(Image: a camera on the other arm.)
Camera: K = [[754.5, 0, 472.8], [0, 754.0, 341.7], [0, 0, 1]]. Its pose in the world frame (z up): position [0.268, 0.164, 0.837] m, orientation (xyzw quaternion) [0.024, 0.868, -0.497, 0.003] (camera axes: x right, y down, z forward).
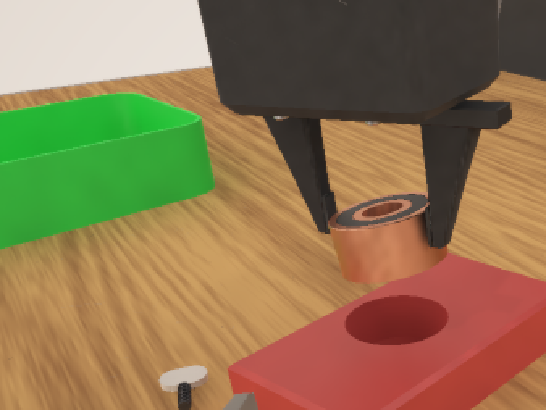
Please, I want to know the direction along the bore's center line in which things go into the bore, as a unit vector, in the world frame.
[0.00, 0.00, -1.00]
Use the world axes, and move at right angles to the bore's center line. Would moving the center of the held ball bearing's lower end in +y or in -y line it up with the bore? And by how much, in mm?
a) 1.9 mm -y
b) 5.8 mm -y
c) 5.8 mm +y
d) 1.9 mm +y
b
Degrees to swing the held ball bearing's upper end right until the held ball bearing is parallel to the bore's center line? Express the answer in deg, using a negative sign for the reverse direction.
9
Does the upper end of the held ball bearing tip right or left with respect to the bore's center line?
Left
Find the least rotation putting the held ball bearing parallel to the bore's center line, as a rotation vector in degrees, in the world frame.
[-4, -9, 0]
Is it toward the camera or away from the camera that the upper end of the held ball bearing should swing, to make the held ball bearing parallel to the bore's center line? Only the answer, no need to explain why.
Toward
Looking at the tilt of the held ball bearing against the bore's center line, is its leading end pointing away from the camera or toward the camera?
Toward
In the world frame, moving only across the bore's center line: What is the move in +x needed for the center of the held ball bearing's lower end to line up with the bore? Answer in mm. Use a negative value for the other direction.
1.9
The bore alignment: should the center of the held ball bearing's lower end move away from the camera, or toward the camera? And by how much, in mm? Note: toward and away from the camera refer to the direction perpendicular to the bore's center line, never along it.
Away, 5.9 mm
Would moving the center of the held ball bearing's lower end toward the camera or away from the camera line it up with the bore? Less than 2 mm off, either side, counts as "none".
Away
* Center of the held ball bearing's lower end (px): [395, 261]
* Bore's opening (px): [396, 319]
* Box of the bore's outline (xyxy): [345, 295, 448, 345]
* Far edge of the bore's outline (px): [394, 296]
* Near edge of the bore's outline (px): [399, 345]
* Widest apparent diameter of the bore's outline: 104 px
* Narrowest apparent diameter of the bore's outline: 49 px
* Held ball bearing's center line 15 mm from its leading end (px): [385, 222]
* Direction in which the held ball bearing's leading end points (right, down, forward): [0.19, 0.88, 0.44]
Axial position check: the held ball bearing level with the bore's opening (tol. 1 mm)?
No
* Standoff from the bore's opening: 27.5 mm
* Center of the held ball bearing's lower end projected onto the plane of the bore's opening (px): [401, 326]
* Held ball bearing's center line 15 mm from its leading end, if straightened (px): [391, 222]
